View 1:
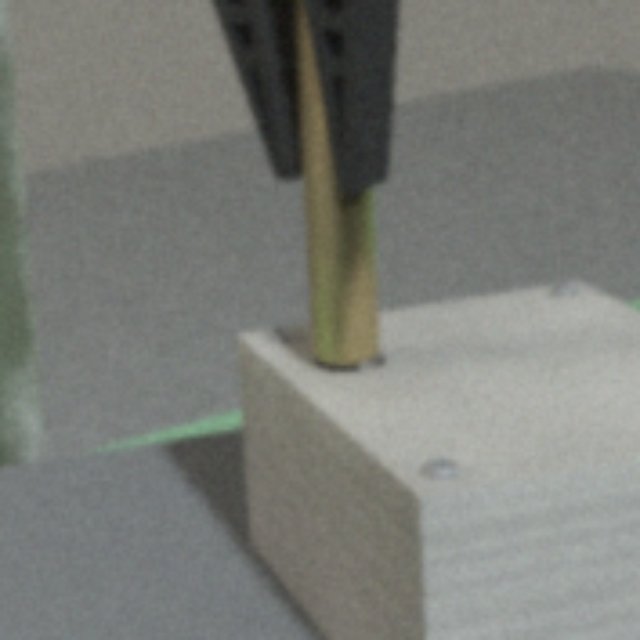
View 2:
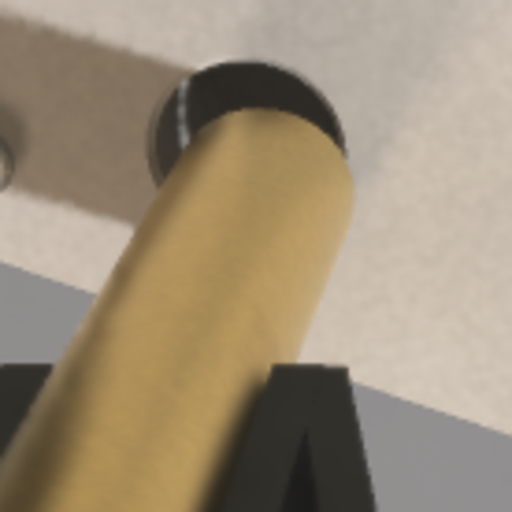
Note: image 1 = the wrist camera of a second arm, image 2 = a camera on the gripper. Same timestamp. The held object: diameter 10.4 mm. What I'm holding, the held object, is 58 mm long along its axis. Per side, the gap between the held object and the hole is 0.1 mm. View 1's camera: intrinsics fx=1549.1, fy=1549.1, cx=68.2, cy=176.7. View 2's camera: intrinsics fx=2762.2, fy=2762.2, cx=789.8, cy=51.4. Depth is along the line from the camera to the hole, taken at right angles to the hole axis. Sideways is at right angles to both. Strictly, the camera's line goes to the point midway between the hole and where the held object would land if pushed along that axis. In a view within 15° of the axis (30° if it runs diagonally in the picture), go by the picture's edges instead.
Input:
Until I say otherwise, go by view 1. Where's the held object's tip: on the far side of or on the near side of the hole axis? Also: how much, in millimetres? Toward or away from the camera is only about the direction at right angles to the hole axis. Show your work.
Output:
View 1: tip at (346, 354), hole at (349, 360)
View 2: tip at (265, 191), hole at (246, 150)
Let g be the gap along the axis, d the offset away from view 1's camera, and s the offset to the right in view 1
s ≈ -0.5 mm
In view 1 it looks 0.9 mm out along the axis: 0.94 g + 0.33 d = 0.9
In view 2 it looks 2.1 mm across the axis (right is positive): -0.98 d + 0.2 s = 2.1
Solving: g = 1.7 mm, d = -2.2 mm
=> near side, 2.2 mm

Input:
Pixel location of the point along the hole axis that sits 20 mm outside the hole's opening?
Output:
(342, 235)

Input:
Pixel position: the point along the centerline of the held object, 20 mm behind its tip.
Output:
(340, 228)

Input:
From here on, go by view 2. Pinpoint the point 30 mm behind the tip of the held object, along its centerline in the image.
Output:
(156, 415)

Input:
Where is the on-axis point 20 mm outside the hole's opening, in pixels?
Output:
(172, 282)

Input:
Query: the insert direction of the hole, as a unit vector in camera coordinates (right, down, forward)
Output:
[0.00, -0.30, 0.95]

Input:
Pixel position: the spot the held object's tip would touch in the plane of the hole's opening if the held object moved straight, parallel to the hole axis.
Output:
(271, 180)

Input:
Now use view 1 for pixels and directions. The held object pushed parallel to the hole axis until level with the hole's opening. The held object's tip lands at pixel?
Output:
(346, 365)
